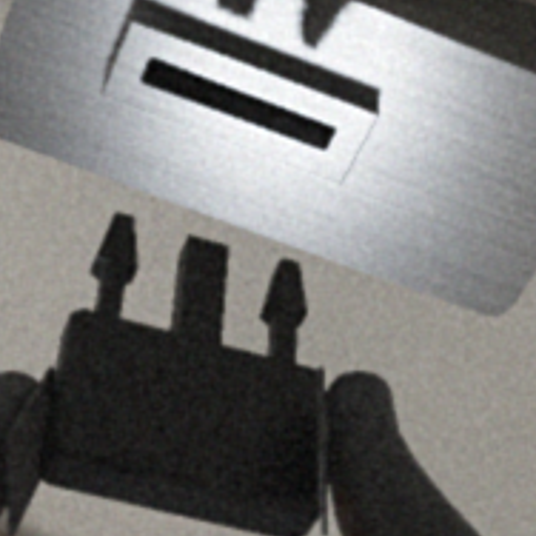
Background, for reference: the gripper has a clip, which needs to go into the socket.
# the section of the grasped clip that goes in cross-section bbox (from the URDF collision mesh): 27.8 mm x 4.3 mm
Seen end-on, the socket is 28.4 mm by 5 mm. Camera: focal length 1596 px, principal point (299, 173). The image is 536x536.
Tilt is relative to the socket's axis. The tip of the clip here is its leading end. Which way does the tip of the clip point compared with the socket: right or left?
Left

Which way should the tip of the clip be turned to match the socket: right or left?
Right

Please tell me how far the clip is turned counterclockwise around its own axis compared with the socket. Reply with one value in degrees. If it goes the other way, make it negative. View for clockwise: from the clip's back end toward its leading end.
2

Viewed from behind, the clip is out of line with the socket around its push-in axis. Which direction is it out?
Counterclockwise

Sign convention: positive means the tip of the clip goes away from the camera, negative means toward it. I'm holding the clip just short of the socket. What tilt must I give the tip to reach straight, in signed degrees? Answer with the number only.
7

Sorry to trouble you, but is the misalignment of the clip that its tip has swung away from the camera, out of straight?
No

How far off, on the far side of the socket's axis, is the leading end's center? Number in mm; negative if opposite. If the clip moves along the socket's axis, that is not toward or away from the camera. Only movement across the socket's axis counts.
5

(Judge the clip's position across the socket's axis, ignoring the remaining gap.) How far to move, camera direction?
5 mm toward the camera.

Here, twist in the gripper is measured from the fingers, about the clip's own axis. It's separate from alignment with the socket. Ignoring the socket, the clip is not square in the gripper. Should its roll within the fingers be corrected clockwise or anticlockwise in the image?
Anticlockwise

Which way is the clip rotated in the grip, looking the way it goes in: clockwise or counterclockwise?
clockwise

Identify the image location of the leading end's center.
(204, 247)

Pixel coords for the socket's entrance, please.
(239, 105)

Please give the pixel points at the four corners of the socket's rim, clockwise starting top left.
(149, 54), (340, 127), (326, 153), (137, 82)

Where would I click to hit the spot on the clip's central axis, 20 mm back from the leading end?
(192, 369)

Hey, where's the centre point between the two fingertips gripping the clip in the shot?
(186, 408)

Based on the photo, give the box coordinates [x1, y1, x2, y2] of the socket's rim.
[137, 54, 340, 153]

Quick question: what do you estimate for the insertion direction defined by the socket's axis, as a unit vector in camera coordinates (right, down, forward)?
[0.06, -0.59, 0.81]

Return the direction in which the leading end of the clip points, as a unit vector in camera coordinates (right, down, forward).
[0.03, -0.69, 0.72]

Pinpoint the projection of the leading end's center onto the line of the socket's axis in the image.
(220, 219)

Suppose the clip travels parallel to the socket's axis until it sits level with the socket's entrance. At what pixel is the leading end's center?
(224, 131)
